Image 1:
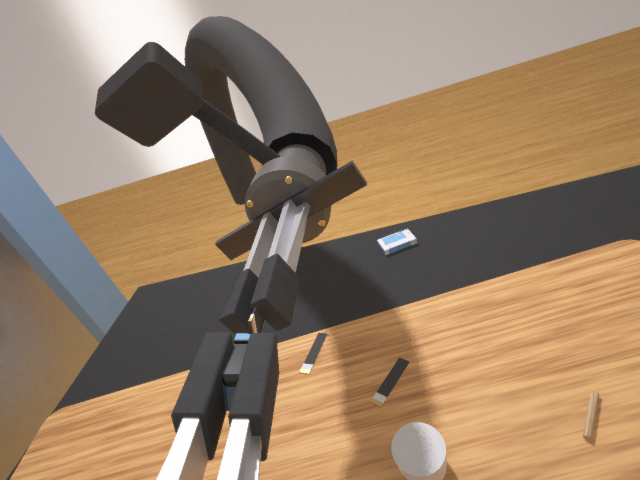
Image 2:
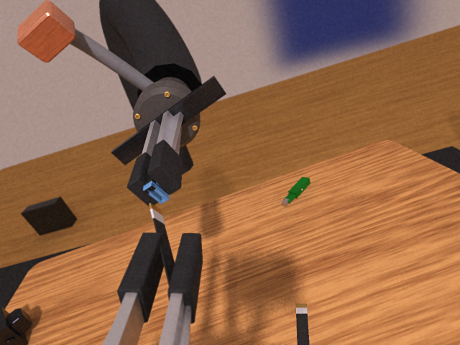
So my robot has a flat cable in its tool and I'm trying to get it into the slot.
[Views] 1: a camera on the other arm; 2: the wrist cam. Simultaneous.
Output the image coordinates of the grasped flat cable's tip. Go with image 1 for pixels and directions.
x=251, y=333

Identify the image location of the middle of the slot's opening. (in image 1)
x=246, y=350

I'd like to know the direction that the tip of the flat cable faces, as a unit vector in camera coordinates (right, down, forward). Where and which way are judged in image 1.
[0.05, 0.10, -0.99]

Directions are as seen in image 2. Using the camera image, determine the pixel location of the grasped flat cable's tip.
x=155, y=206

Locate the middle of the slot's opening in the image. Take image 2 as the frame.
x=156, y=195

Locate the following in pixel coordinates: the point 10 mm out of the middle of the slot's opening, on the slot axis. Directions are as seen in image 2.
x=155, y=207

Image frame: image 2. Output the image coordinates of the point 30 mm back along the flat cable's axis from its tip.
x=166, y=254

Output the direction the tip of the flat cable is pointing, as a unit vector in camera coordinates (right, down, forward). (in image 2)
[-0.36, -0.71, 0.60]

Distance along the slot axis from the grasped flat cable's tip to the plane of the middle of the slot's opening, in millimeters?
10 mm

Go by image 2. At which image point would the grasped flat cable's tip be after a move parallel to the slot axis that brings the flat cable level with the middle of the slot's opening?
x=155, y=194

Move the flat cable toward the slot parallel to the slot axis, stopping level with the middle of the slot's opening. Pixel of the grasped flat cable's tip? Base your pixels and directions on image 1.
x=246, y=349

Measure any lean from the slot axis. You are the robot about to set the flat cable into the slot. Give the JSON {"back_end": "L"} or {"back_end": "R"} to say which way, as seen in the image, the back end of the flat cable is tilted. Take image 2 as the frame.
{"back_end": "R"}

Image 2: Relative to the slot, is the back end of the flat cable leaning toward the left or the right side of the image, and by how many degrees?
Toward the right side, 13.4 degrees

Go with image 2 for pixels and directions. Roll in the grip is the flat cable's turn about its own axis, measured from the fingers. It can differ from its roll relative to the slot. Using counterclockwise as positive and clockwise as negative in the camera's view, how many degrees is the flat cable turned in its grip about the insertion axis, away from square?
+22.3°

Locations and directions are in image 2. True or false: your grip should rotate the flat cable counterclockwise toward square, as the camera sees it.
False

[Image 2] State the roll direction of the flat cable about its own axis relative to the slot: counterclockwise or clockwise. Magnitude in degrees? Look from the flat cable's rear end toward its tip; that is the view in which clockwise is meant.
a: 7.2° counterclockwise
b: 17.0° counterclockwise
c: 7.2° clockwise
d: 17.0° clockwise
c

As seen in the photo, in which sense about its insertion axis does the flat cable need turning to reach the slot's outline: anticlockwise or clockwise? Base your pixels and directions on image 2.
anticlockwise

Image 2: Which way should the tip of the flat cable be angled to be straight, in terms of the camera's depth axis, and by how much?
Away from the camera, 8.4°

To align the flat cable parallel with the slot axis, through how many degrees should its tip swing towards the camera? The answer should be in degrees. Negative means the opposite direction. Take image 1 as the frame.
-15.8

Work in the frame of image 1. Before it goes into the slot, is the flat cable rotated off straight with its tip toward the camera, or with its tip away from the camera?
It's rotated with its tip toward the camera.
